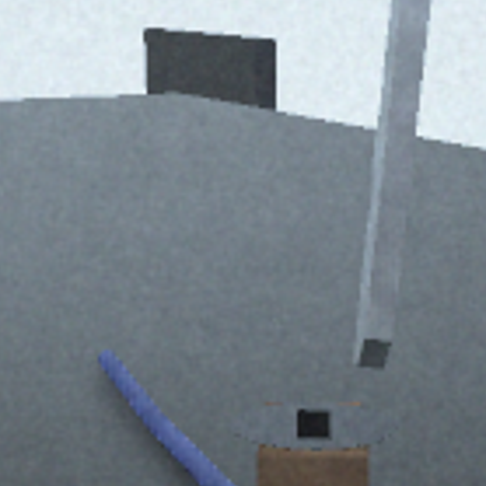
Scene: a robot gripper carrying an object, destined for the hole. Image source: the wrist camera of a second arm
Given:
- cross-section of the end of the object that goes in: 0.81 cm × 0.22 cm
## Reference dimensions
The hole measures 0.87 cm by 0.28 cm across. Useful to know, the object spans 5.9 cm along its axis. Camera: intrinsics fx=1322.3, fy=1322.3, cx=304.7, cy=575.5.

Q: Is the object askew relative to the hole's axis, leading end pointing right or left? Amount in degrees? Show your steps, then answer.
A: Leading end at (369, 364)
20 mm back along its center line: (397, 108)
If it were straight, that would be at (376, 107)
The difference has a component of 20.8 px right
At about 13.08 px/mm, that's 20.8 / 13.08 = 1.6 mm
Its rear end leans asin(1.6 / 20) = 5° that way, so its leading end points left
Answer: 5 deg left
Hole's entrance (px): (313, 424)
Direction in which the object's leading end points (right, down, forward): [-0.09, 0.91, 0.40]
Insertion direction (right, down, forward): [-0.01, 0.92, 0.39]
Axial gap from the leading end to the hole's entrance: 5.2 mm
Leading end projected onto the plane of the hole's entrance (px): (367, 425)
